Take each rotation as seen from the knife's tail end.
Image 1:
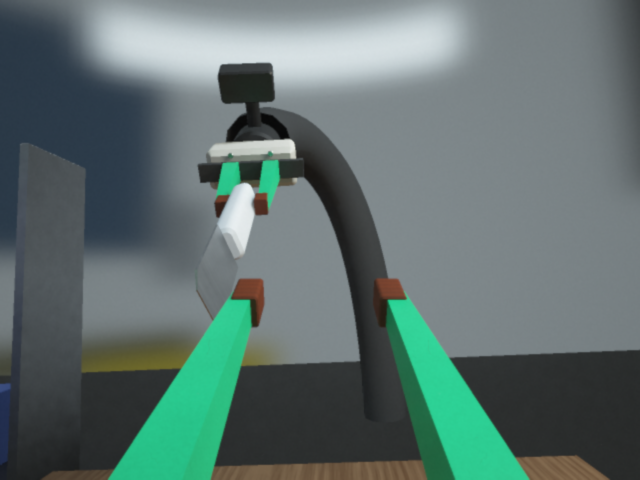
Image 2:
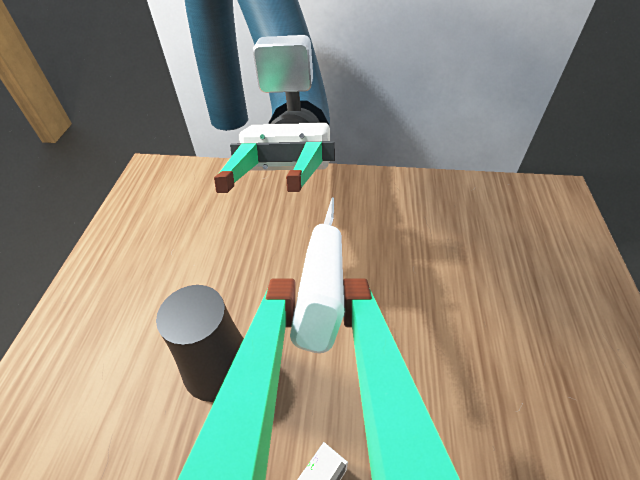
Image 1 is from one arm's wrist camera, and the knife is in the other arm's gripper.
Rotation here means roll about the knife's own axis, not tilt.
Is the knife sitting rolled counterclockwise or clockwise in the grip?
clockwise
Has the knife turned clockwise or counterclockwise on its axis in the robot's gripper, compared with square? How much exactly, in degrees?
16° clockwise
